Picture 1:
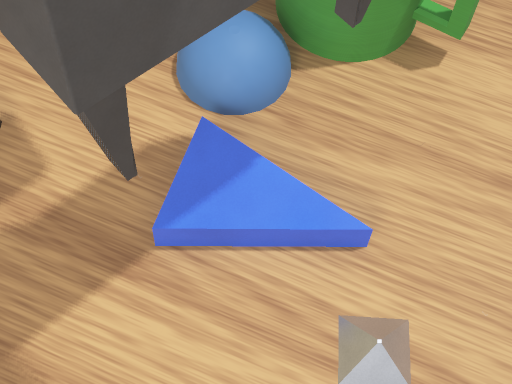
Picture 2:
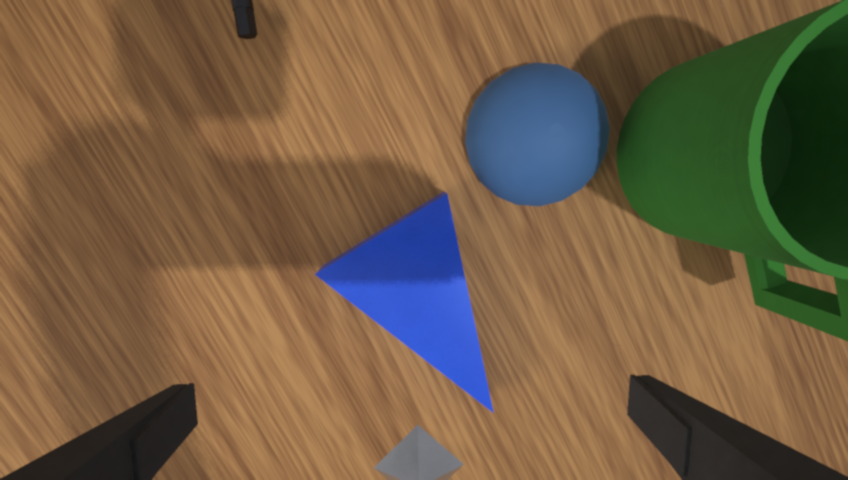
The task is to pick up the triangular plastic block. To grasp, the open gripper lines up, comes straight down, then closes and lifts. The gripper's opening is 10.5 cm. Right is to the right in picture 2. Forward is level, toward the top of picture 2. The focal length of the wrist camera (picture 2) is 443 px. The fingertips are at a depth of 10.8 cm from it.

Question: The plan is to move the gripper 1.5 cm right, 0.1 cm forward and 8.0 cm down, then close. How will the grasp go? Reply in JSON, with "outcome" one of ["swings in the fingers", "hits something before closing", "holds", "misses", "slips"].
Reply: {"outcome": "misses"}

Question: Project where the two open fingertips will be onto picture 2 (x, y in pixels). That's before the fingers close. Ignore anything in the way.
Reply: (325, 301) and (573, 297)

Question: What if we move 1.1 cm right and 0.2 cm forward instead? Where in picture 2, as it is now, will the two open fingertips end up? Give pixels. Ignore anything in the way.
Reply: (240, 393) and (670, 384)

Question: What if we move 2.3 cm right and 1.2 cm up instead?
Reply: (279, 432) and (760, 421)
